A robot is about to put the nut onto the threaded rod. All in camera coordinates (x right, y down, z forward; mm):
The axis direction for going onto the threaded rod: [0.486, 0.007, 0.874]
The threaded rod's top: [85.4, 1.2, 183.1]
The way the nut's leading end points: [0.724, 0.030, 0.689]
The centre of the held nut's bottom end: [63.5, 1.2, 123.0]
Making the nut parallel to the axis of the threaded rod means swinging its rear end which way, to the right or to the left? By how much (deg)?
right, 17°

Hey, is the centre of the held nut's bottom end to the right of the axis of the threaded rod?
yes

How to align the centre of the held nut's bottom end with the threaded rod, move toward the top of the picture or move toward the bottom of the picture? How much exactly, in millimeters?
up, 0.5 mm

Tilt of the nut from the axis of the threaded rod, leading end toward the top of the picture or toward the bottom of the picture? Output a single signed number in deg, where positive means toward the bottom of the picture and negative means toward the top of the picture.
1
